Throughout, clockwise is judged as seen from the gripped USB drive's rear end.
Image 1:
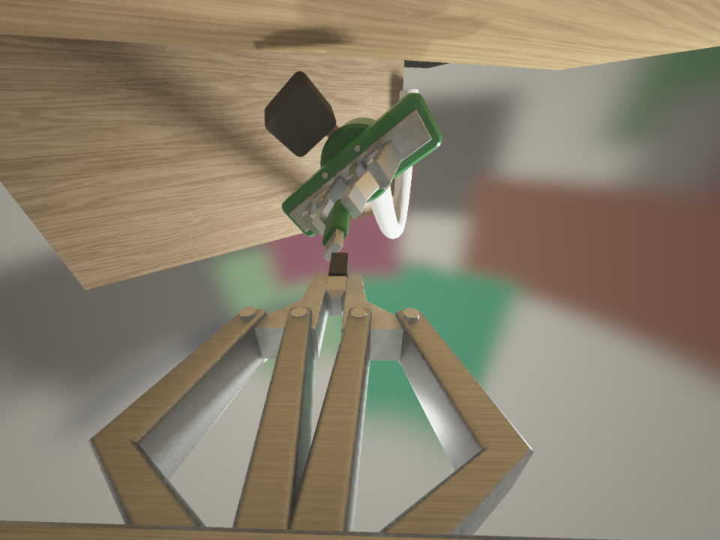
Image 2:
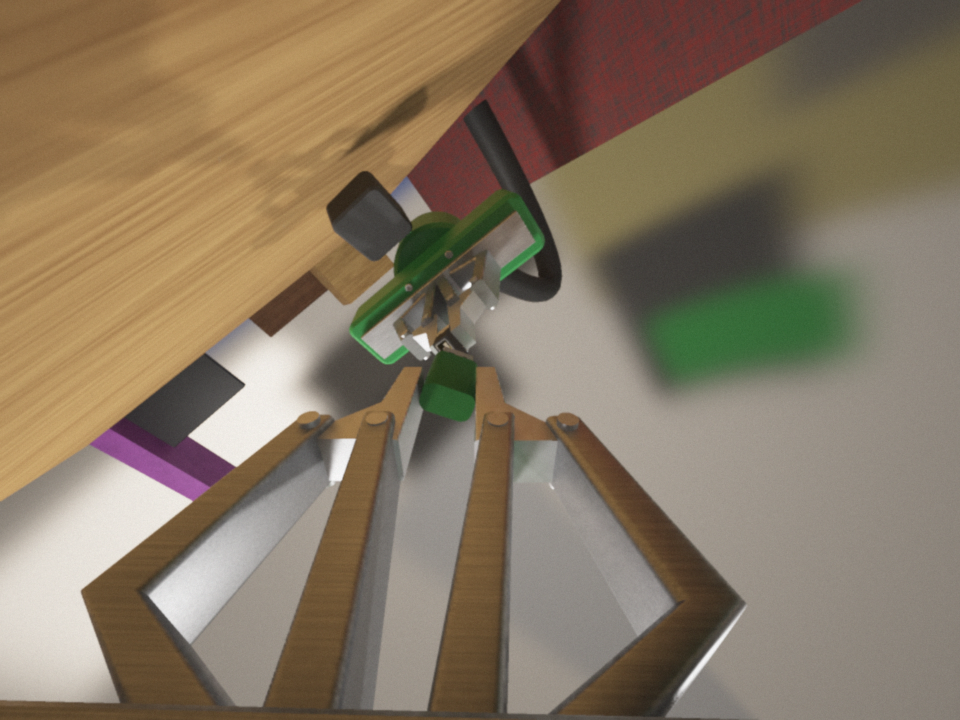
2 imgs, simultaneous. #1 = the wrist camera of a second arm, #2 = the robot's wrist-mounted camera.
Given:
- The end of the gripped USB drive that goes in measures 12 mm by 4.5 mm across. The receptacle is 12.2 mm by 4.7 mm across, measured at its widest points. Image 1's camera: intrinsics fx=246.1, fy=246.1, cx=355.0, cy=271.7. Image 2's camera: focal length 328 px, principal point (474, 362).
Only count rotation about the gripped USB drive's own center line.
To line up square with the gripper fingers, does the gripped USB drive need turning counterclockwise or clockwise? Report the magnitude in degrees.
Counterclockwise, 20 degrees
